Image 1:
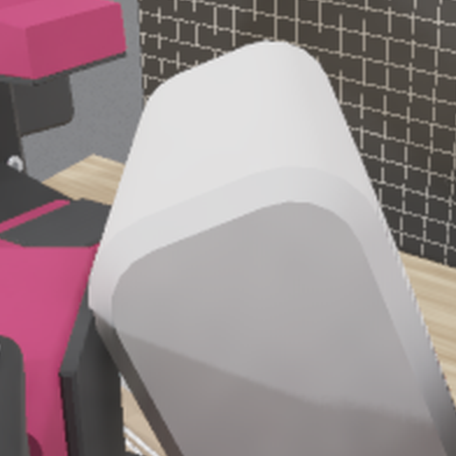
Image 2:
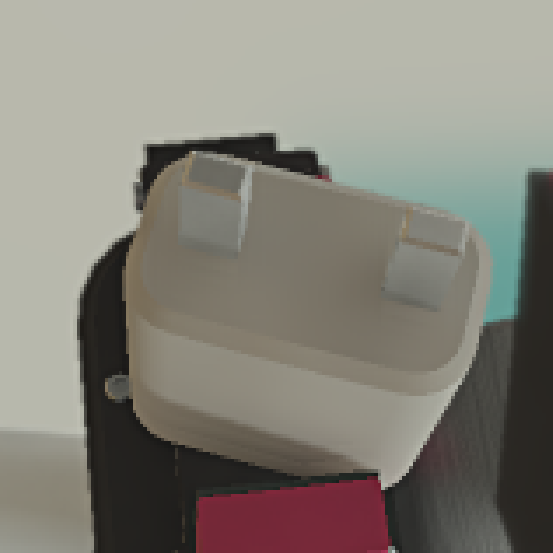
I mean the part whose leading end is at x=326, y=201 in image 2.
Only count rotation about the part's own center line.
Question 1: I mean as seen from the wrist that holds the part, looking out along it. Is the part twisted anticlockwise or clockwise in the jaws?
Anticlockwise
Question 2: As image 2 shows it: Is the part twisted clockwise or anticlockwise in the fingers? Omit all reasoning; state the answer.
Clockwise
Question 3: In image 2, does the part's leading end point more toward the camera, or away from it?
Toward
